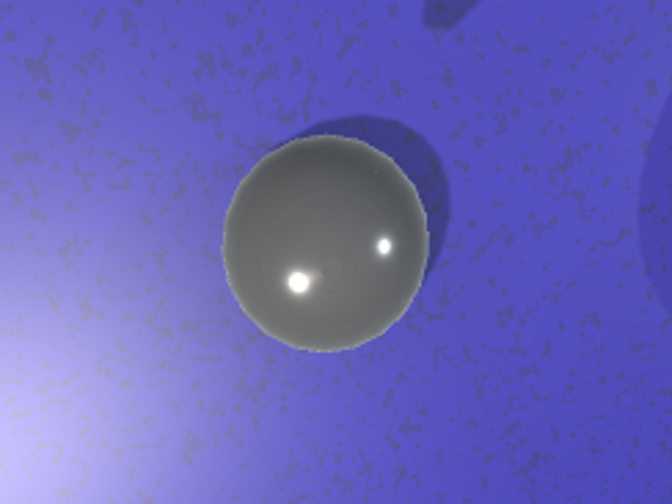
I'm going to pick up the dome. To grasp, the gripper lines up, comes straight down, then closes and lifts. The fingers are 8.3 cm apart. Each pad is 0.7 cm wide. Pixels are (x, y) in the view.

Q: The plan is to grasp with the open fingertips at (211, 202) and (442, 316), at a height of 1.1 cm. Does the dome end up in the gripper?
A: Yes
